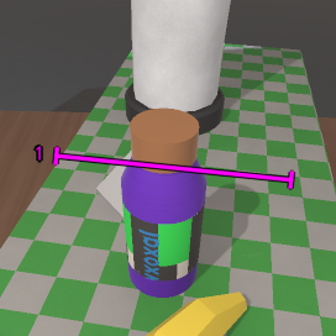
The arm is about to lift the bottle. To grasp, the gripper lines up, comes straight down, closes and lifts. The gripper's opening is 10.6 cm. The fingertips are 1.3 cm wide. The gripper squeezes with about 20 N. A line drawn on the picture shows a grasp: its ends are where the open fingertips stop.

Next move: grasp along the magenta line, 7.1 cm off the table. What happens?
It's held firmly, and lifts cleanly.
